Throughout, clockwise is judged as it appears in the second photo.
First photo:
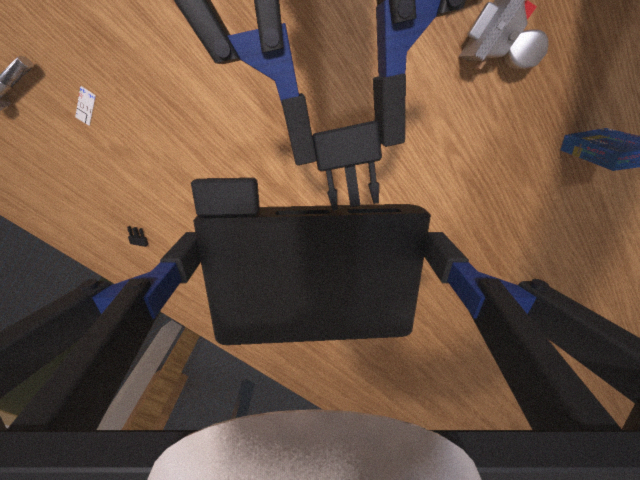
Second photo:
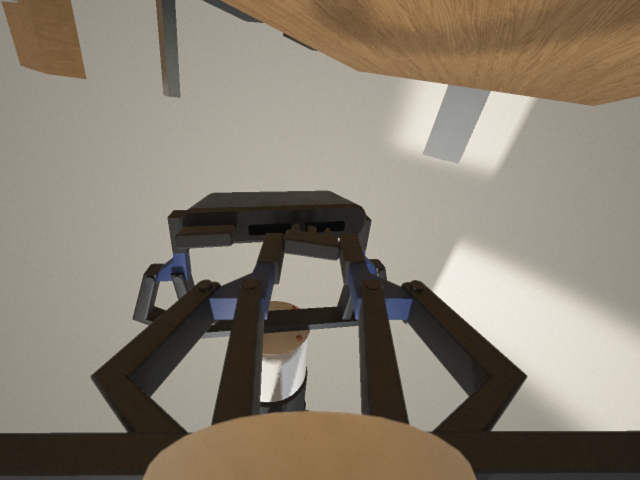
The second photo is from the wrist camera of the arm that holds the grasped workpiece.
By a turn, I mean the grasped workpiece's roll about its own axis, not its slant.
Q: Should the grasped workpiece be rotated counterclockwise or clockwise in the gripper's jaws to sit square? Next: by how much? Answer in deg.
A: 8.5° counterclockwise

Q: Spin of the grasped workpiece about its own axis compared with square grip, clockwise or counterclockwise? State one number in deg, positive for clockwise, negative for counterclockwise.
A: 8.5
